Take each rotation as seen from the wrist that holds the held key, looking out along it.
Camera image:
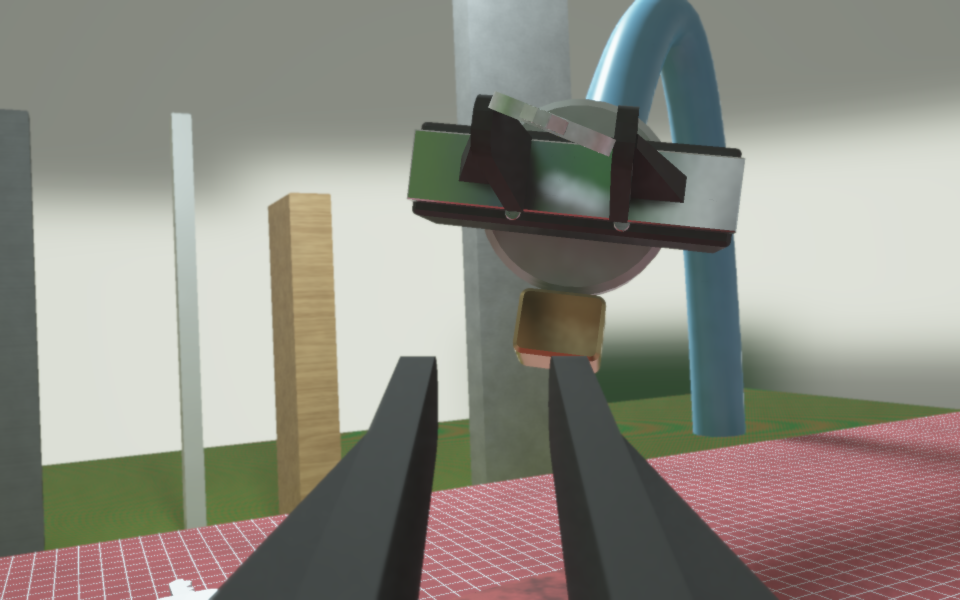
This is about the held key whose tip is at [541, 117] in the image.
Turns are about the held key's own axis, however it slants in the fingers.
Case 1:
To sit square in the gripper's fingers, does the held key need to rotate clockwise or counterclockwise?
clockwise
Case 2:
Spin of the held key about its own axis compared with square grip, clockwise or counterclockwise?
counterclockwise
